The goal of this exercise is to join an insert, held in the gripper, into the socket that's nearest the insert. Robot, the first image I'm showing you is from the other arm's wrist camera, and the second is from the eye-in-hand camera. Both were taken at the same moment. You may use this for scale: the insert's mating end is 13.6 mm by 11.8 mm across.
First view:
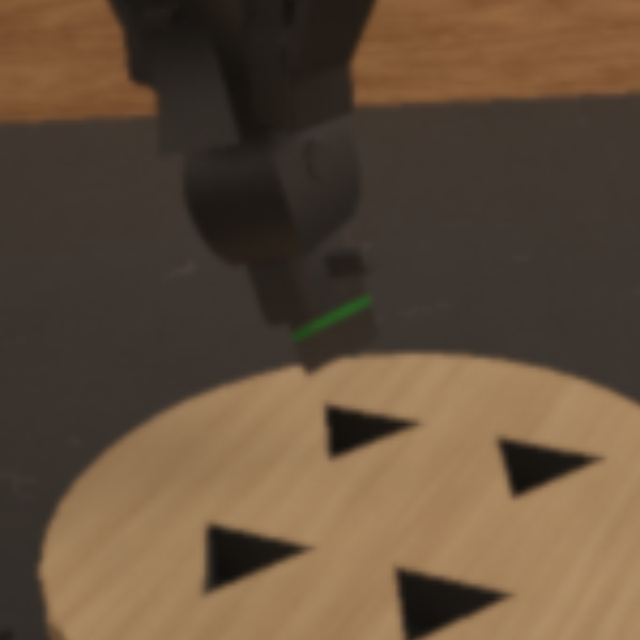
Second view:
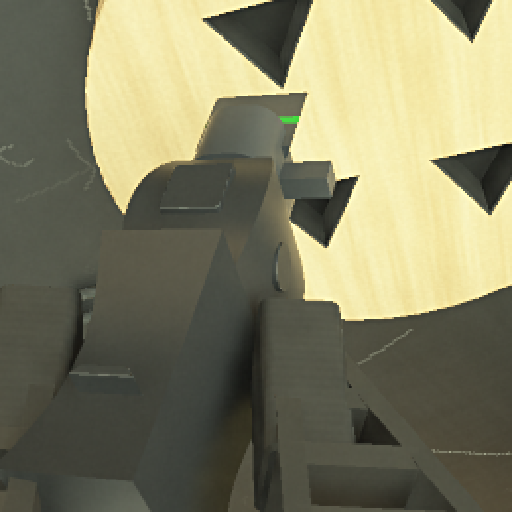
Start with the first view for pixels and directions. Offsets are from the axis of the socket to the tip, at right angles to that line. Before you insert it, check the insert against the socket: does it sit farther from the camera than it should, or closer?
Closer
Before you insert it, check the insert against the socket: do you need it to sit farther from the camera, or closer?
Farther
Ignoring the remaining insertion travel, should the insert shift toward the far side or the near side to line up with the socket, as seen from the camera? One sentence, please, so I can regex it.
It should shift toward the far side.
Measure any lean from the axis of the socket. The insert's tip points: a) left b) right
b
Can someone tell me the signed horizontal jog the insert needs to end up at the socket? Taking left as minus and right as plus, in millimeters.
+3 mm
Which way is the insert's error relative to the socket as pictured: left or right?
Left
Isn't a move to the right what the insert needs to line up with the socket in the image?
Yes
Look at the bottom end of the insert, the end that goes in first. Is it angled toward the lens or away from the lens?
toward
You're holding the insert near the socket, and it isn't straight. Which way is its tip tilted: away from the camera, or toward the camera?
toward
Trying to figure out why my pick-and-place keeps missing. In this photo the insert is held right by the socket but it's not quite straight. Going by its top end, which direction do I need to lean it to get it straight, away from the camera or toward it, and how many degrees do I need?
Toward the camera, 7°
